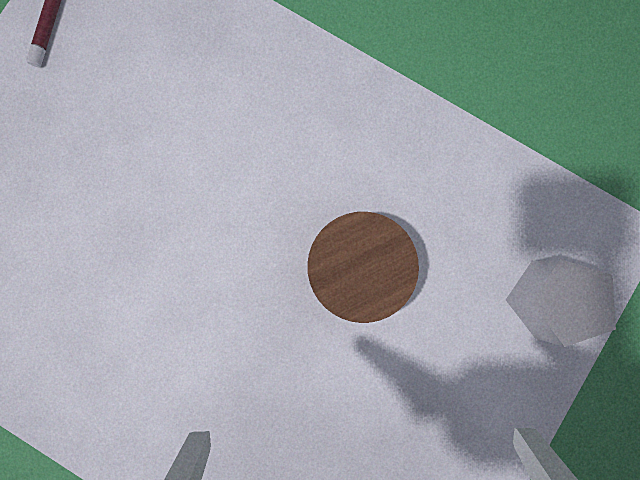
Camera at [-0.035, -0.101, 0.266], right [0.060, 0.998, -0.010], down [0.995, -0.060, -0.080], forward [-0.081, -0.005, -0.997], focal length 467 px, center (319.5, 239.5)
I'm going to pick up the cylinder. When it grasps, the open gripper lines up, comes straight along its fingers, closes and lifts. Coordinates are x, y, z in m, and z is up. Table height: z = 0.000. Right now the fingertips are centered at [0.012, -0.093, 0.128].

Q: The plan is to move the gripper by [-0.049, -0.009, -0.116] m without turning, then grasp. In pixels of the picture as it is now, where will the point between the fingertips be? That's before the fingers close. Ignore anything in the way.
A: [322, 271]

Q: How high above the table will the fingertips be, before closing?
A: 0.012 m

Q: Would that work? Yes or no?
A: No
